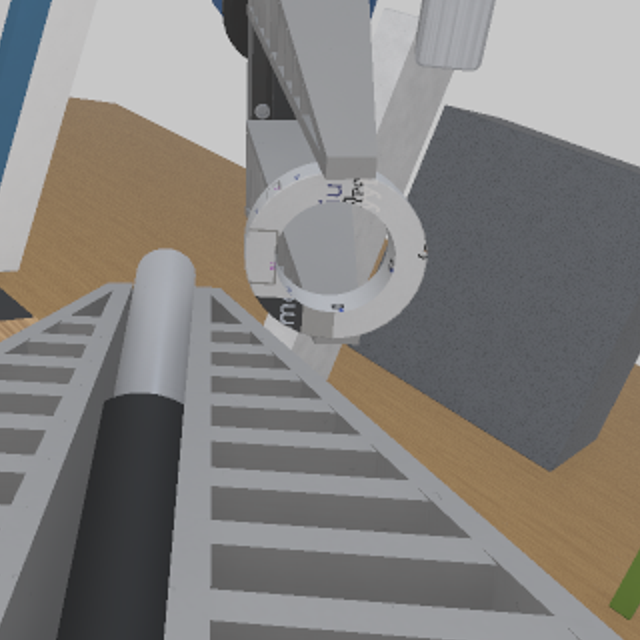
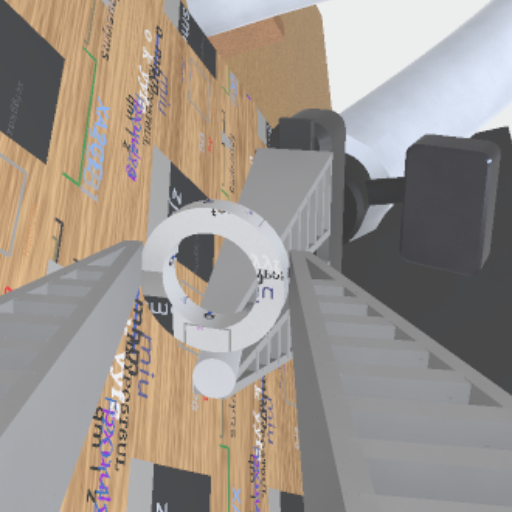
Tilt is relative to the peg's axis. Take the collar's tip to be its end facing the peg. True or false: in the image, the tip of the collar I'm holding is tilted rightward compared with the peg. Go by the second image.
True

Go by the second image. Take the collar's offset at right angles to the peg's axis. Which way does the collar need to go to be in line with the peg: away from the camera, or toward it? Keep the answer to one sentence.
It needs to go away from the camera.
